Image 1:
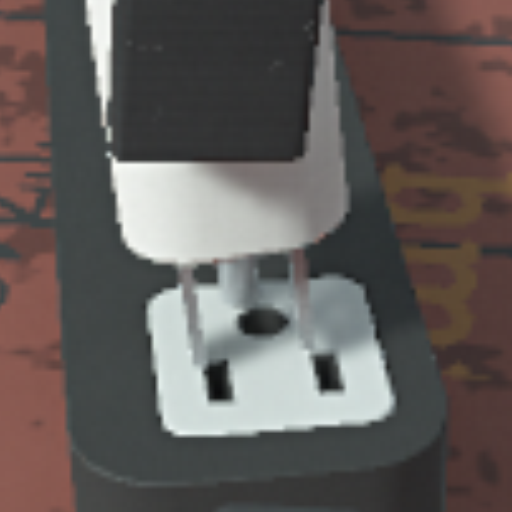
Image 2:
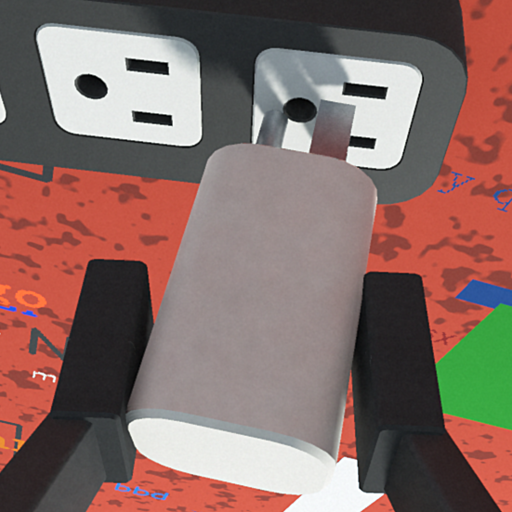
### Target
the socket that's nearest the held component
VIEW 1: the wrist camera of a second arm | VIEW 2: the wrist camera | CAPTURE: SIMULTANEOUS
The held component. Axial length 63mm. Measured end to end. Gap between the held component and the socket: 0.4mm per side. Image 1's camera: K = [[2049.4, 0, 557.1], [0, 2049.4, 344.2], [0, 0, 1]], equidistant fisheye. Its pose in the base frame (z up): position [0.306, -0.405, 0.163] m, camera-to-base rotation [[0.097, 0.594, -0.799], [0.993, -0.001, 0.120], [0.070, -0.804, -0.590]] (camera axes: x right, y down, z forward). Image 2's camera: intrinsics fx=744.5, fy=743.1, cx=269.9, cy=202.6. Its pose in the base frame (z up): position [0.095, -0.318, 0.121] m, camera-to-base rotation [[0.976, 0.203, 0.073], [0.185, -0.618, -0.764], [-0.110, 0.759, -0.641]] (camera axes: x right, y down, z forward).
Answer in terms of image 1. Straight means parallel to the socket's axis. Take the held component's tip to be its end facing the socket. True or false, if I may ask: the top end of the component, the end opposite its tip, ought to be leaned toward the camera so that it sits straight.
True
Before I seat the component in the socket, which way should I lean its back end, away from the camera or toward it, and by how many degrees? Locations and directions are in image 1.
Toward the camera, by 5 degrees.
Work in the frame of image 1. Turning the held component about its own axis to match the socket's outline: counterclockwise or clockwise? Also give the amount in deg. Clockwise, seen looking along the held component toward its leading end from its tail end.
Clockwise, 1 degree
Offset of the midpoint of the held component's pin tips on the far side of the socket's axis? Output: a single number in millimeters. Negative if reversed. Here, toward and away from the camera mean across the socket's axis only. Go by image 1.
4.0
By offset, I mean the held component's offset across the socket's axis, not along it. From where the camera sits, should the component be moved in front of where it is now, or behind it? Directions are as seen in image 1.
in front
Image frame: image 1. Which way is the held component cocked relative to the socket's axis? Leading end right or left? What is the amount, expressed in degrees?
Right, 6 degrees
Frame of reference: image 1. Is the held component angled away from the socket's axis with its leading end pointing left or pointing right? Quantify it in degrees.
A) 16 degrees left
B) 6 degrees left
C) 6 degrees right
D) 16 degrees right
C
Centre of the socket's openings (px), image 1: (267,350)
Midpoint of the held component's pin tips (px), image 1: (247,324)
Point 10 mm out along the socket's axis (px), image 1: (266,280)
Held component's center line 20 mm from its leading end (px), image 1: (227,175)
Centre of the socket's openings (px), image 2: (331,114)
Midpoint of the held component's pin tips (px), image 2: (307,122)
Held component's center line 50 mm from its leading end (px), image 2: (247,373)
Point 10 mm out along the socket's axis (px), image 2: (328,153)
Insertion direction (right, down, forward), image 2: [0.11, -0.76, 0.64]
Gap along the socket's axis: 0.9 mm
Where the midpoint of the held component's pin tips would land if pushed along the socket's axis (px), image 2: (307,119)
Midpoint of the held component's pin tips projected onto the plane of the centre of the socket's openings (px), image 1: (247,331)
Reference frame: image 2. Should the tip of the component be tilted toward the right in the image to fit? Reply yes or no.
no
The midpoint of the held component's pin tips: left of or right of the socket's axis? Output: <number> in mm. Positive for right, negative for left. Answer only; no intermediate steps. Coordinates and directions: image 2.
-4.3
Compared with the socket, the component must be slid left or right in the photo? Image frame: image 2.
Right
